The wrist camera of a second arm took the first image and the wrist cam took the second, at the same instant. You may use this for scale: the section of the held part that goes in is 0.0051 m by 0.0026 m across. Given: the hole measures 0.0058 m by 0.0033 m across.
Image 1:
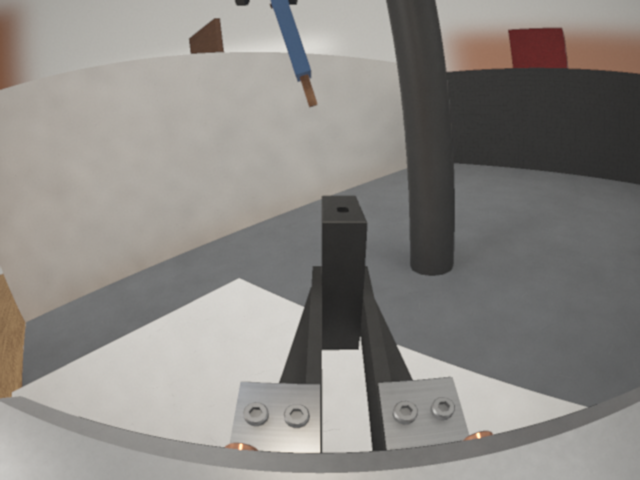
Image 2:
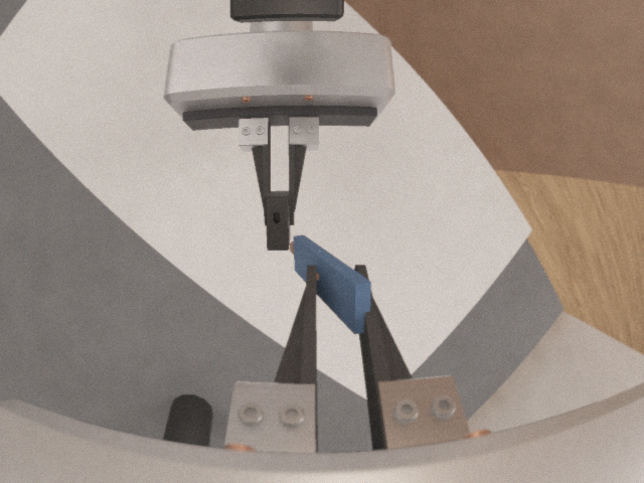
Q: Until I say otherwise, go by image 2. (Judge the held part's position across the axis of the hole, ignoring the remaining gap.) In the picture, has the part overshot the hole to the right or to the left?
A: It has overshot to the right.
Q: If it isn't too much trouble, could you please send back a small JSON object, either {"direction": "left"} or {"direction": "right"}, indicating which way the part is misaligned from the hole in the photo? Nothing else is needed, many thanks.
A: {"direction": "right"}
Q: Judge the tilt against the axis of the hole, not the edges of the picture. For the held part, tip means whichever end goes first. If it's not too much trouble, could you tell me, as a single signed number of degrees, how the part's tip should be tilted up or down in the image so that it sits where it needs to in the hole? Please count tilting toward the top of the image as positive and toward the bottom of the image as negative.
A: -2°
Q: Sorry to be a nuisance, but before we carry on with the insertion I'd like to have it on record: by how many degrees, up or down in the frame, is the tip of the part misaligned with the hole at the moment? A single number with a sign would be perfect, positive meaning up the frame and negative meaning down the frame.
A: +2°
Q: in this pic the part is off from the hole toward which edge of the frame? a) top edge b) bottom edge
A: b
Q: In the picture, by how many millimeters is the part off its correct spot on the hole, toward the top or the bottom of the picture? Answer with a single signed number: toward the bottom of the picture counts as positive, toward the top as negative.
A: +8.3 mm
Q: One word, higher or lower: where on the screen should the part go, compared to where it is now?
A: higher
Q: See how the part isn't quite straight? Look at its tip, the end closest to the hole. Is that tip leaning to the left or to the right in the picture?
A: Left
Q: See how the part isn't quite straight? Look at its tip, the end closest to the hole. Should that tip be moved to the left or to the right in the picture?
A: Right
